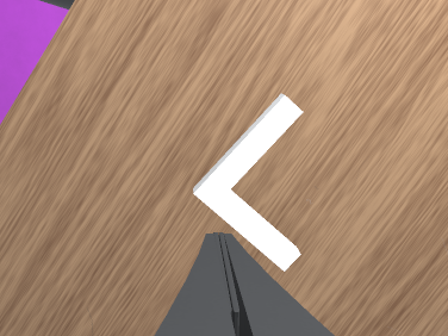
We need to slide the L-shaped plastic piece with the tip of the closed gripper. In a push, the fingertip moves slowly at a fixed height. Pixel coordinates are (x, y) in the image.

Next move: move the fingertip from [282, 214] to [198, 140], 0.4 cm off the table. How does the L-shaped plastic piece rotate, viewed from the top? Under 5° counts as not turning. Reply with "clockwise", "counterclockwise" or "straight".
straight
